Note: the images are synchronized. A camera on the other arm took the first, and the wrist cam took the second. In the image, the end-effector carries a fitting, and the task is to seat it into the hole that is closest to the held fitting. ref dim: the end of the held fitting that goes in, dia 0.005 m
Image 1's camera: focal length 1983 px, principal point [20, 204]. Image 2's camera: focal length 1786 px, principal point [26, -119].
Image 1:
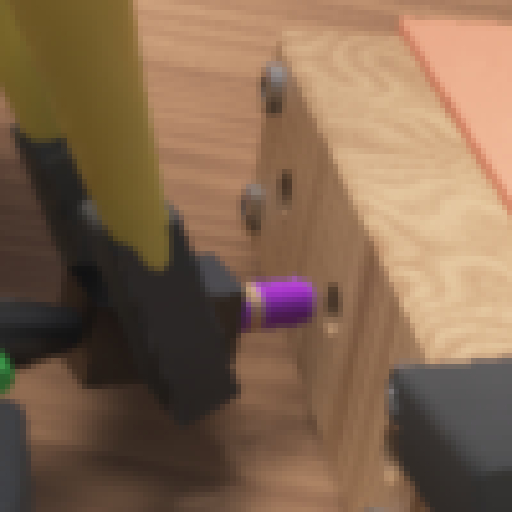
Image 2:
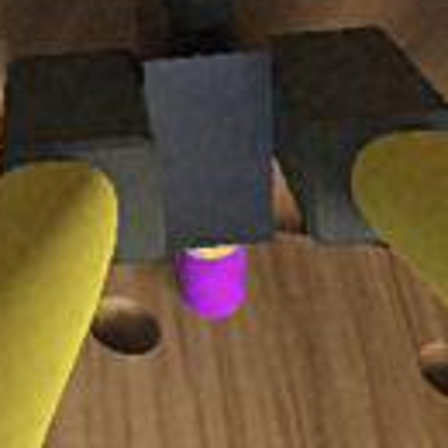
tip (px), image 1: [306, 302]
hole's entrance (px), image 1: [332, 308]
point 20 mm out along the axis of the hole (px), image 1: [144, 299]
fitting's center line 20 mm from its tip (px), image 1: [141, 320]
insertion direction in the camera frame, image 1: [0.99, 0.05, 0.11]
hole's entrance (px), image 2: [123, 325]
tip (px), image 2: [211, 296]
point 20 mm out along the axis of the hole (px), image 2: [197, 120]
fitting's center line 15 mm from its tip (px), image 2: [205, 150]
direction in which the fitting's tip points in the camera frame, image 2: [0.09, 0.82, 0.56]
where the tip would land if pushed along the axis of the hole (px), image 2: [208, 303]
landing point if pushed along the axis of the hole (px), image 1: [313, 302]

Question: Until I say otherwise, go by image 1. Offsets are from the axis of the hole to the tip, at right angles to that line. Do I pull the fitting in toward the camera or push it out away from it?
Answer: Pull it in toward the camera, 8 mm.

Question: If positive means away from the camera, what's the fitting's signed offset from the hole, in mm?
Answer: +8 mm

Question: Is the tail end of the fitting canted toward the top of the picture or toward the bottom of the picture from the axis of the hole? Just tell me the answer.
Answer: down

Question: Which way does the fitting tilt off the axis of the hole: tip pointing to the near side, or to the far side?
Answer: far side

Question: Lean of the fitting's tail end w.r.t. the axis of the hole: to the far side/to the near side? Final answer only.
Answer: near side

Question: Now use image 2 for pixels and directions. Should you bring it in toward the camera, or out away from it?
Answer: In toward the camera

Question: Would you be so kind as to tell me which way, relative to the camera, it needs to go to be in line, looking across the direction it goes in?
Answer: Toward the camera
